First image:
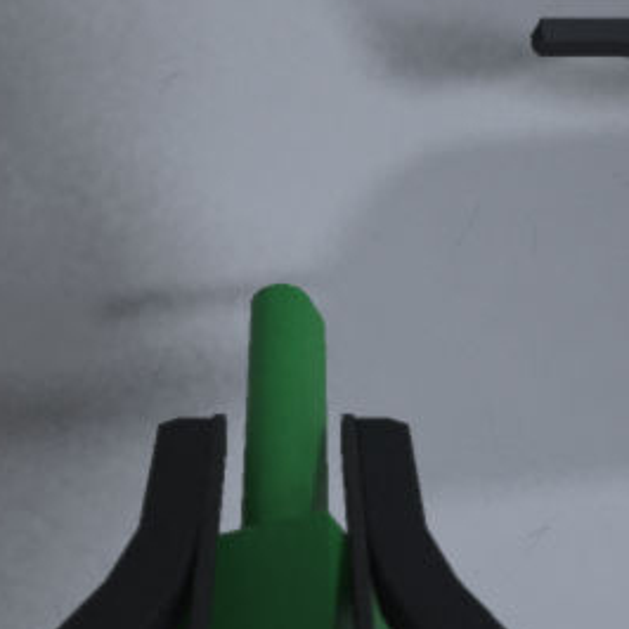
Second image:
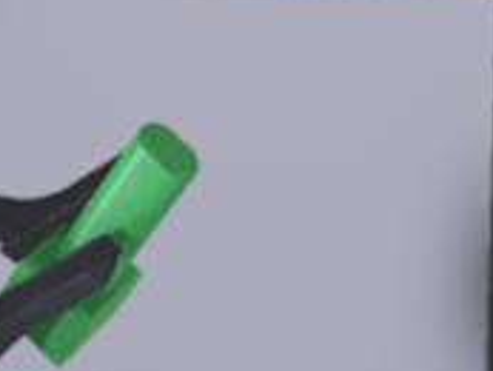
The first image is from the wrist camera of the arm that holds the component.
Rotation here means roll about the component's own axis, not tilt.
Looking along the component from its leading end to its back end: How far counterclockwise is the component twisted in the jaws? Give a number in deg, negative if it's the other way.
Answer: -24

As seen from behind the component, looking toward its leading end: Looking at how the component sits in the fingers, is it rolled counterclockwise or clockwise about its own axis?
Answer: counterclockwise
